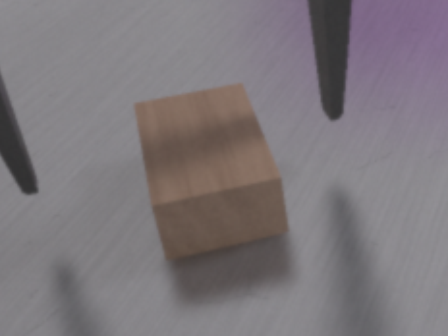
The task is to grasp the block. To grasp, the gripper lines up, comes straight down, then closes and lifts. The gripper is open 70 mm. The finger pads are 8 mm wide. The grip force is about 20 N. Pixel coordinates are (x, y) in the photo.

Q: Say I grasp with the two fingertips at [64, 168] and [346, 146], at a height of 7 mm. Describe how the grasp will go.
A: It's held firmly, and lifts cleanly.
